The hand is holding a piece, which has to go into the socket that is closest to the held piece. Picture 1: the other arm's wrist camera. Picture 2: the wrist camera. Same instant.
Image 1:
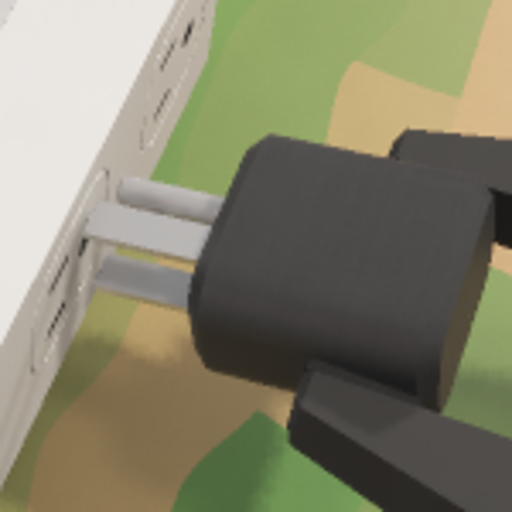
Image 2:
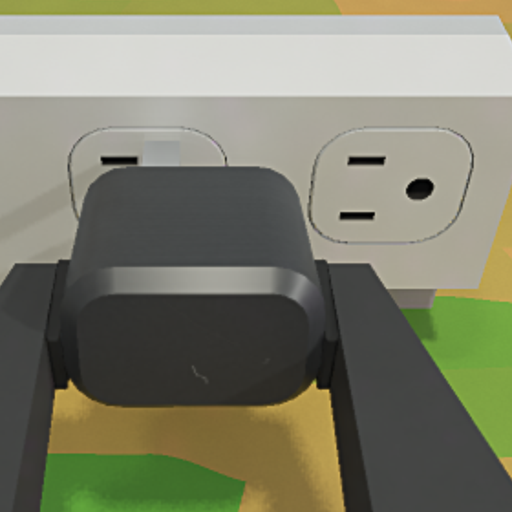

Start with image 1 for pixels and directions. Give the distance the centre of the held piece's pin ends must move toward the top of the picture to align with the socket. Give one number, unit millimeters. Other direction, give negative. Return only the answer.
-9.2

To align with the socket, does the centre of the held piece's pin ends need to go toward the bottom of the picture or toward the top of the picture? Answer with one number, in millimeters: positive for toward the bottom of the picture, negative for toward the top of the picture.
9.2

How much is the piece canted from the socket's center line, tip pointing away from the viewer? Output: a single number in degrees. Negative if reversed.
9

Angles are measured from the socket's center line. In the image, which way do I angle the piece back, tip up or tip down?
Tip up

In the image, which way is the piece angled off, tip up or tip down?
Tip down

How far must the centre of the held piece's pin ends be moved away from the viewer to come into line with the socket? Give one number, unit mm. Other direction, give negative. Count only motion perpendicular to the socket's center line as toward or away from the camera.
-0.4
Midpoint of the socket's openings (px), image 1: [70, 271]
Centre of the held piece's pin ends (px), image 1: [106, 219]
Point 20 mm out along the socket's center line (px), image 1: [195, 318]
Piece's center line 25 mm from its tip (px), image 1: [266, 256]
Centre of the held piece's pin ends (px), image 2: [191, 176]
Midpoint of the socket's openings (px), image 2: [148, 189]
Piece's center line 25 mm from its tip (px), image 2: [191, 243]
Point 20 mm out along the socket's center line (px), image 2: [144, 259]
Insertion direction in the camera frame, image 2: [0.00, -0.72, 0.69]
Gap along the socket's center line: 2.4 mm
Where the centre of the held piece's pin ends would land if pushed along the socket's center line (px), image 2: [191, 168]
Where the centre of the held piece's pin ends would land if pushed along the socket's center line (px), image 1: [91, 213]

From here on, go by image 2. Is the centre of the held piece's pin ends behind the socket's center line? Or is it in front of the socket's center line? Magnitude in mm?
5.0 mm in front

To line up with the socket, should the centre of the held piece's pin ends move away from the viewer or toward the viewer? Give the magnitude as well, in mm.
5.0 mm away

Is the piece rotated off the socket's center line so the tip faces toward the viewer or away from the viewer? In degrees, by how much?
11° away

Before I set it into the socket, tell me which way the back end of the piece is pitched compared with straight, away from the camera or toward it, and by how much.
Toward the camera by 11°
